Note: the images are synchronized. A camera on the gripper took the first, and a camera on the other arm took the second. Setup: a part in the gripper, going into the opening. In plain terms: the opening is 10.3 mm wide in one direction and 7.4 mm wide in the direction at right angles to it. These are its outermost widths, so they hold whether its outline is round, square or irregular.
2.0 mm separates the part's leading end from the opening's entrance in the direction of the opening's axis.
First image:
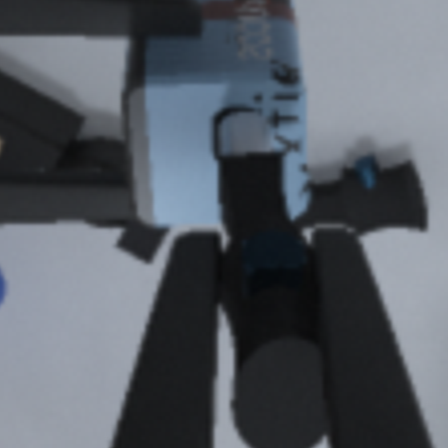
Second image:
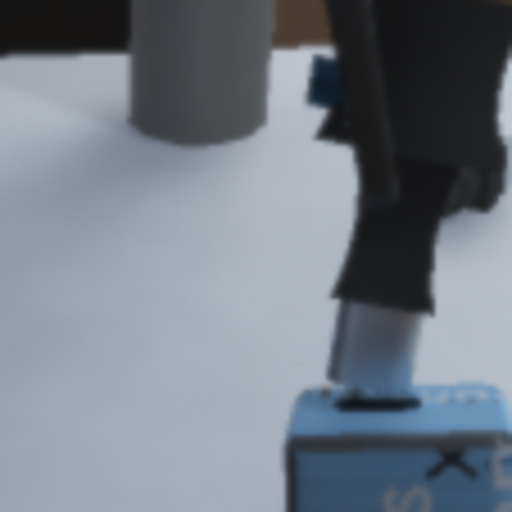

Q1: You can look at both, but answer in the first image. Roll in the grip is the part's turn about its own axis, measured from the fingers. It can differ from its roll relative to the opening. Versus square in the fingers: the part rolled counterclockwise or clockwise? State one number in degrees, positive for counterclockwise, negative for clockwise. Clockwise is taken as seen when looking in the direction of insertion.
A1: 0
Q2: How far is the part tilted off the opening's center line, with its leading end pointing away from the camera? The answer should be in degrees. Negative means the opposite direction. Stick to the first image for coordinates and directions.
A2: -11
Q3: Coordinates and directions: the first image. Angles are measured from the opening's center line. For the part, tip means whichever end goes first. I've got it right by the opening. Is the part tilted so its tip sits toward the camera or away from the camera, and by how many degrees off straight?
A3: Tip toward the camera, 11°
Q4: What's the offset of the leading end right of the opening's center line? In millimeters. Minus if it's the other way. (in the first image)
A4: 1.0
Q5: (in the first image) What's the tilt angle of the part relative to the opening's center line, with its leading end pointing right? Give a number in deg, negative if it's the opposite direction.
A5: -4
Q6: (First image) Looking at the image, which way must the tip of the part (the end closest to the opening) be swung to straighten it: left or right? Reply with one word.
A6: right
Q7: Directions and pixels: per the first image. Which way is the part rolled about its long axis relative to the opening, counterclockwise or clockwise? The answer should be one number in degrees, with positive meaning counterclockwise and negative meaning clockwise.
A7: 0
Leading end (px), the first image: [244, 137]
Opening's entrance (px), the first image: [237, 137]
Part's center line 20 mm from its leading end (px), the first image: [260, 238]
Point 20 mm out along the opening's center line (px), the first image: [240, 215]
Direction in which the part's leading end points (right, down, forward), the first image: [-0.11, -0.58, 0.81]
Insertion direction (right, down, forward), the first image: [-0.04, -0.42, 0.91]
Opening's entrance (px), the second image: [377, 403]
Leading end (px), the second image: [367, 385]
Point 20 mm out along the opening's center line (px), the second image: [373, 233]
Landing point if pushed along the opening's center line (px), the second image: [368, 402]
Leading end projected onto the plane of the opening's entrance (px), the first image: [244, 130]
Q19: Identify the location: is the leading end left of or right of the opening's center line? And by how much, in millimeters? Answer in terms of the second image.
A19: Left, 1.1 mm
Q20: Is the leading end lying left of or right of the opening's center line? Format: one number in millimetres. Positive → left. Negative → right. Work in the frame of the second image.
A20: 1.1
